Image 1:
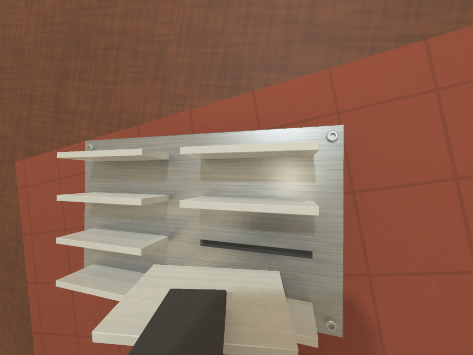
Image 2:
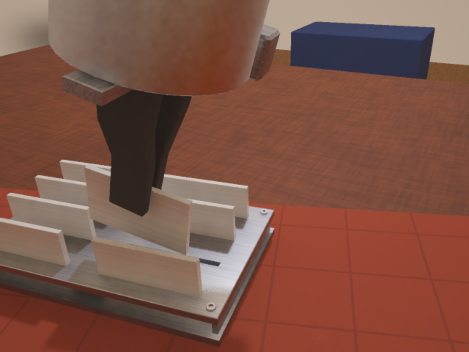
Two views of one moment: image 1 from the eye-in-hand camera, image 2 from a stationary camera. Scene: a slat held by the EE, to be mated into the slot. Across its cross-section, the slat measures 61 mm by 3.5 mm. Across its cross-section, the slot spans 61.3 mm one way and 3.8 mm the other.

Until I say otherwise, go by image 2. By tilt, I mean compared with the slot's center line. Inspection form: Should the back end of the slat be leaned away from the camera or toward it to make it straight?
The back end should be leaned 11° away from the camera.
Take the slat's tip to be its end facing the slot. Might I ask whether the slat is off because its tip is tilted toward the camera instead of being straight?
No
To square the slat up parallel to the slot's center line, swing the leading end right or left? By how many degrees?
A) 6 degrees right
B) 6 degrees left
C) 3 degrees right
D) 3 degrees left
A
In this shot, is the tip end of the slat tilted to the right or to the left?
It's tilted to the left.
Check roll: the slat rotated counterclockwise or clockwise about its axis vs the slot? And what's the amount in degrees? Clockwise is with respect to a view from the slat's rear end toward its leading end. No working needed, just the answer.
Clockwise, 1 degree
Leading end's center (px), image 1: (214, 270)
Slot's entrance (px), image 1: (251, 248)
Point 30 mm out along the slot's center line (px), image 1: (236, 275)
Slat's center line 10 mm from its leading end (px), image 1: (210, 284)
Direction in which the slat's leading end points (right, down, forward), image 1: [0.08, -0.10, 0.99]
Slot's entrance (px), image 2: (170, 254)
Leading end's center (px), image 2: (138, 234)
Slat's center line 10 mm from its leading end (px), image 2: (137, 221)
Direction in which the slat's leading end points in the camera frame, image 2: [-0.11, 0.79, 0.60]
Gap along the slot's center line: 15.5 mm
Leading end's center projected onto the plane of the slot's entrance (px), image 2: (142, 256)
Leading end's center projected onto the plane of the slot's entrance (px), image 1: (225, 257)
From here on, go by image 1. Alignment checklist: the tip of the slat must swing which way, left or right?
right
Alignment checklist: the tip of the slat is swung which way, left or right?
left
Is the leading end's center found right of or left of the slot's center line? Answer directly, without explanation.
Left
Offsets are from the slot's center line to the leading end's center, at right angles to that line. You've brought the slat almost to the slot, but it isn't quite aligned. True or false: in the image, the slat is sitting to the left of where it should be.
True
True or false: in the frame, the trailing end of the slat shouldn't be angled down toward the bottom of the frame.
True
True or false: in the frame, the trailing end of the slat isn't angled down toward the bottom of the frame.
False
